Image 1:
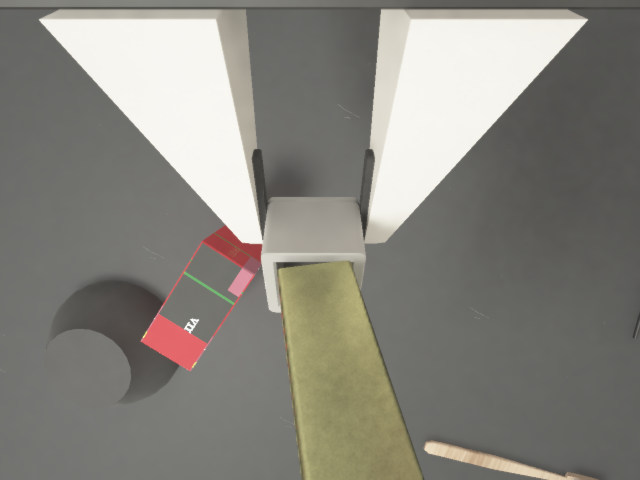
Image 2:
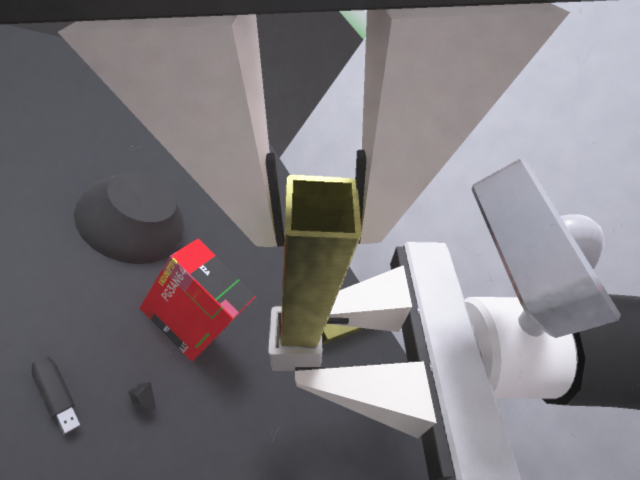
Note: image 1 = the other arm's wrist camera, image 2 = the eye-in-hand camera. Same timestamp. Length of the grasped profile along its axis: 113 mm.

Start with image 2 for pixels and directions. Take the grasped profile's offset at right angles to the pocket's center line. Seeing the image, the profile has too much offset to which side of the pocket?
The right
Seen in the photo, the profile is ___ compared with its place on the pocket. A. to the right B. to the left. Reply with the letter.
A
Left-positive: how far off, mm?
-2.0 mm
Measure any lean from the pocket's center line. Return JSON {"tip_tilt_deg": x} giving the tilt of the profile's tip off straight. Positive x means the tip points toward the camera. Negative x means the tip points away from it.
{"tip_tilt_deg": -10}
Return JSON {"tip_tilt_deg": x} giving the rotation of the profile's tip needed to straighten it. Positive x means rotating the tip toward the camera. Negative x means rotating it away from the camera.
{"tip_tilt_deg": 10}
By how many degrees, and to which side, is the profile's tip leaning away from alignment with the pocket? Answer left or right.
4 degrees, left
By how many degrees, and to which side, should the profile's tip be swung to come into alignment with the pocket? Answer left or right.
4 degrees, right
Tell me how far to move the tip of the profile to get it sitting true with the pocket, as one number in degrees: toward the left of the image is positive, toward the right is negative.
-4°
